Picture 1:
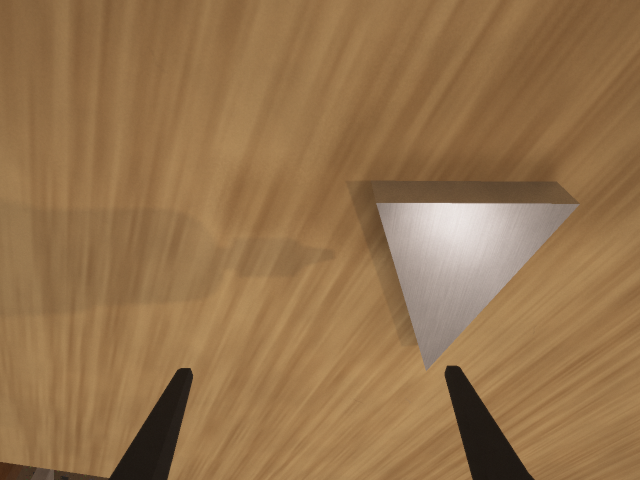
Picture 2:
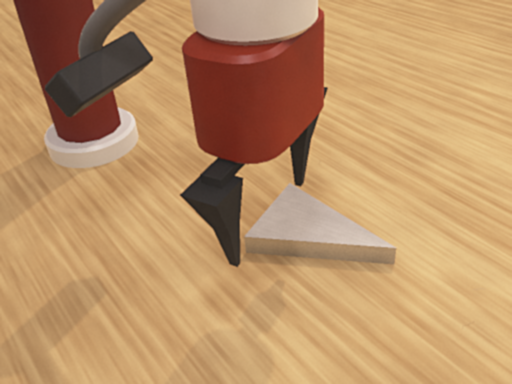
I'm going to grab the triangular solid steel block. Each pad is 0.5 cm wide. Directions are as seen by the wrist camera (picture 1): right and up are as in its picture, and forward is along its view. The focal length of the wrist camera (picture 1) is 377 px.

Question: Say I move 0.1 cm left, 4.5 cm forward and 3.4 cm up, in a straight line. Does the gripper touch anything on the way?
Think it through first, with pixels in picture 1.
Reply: Path of the gripper's tip: (319, 370) to (318, 256)
Height above the table: 6.0 cm to 0.4 cm
After 4.5 cm, a finger hits the triangular solid steel block at (424, 271).
Answer: Yes
